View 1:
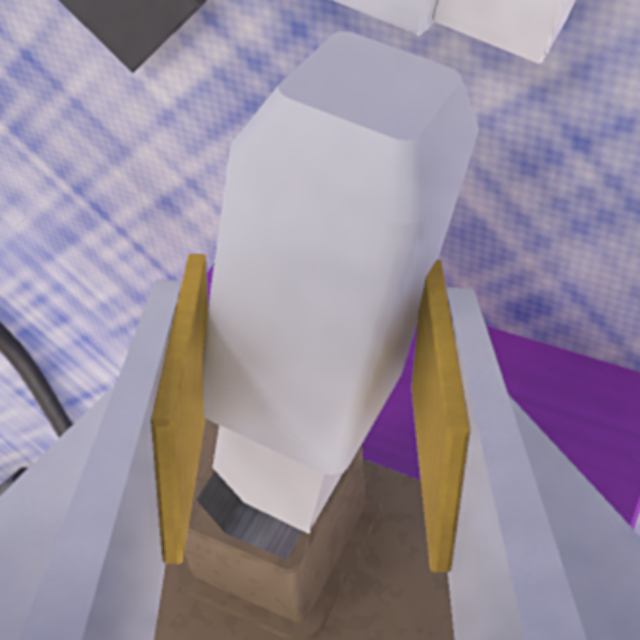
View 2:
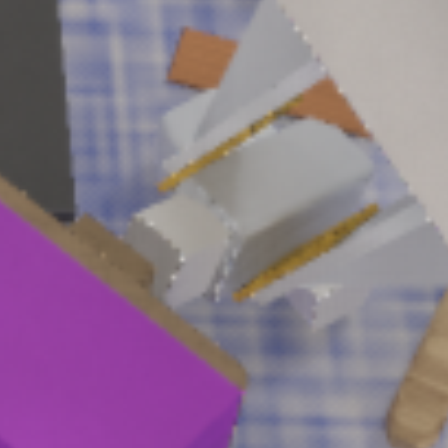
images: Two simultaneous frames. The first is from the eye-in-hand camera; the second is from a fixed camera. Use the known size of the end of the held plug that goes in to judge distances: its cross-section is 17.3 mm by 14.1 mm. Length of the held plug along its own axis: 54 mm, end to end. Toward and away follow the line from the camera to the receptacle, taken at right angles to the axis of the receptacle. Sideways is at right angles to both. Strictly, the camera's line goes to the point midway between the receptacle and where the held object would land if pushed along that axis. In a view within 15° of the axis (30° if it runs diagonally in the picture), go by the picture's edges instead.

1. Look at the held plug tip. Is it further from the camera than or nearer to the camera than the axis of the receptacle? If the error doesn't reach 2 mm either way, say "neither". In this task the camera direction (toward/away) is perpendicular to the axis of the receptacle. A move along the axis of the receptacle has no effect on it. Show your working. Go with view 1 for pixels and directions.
View 1: tip at [285, 460], receptacle at [268, 481]
View 2: tip at [146, 261], receptacle at [114, 269]
Let g be the gap along the axis, d the offset away from view 1's camera, and s the offset to the right in view 1
s ≈ 2.7 mm
In view 1 it looks 2.0 mm out along the axis: 0.53 g + 0.85 d - 0.02 s = 2.0
In view 2 it looks 5.5 mm out along the axis: 0.87 g - 0.47 d - 0.16 s = 5.5
Solving: g = 6.1 mm, d = -1.4 mm
Answer: neither

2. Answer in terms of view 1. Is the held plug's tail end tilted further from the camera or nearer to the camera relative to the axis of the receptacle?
further

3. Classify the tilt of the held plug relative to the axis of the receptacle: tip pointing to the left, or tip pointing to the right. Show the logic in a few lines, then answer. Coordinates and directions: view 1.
Tip at [285, 460]
50 mm back along its center line: [364, 120]
If it were straight, that would be at [225, 155]
The difference has a component of 146.3 px to the right
At about 10.92 px/mm, that's 146.3 / 10.92 = 13.4 mm
Its tail end leans asin(13.4 / 50) = 16° that way, so its tip points to the left
Answer: left
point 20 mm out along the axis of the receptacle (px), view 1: [247, 389]
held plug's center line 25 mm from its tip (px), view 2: [238, 218]
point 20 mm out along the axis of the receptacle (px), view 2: [181, 208]
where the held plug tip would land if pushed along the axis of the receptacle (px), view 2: [125, 280]
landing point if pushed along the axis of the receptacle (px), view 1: [290, 485]

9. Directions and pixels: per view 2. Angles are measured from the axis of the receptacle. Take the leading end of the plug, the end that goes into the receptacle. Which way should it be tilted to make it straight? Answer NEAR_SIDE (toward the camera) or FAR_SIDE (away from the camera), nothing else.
FAR_SIDE

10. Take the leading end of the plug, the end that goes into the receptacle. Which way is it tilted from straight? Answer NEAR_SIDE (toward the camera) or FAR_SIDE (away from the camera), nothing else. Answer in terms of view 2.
NEAR_SIDE
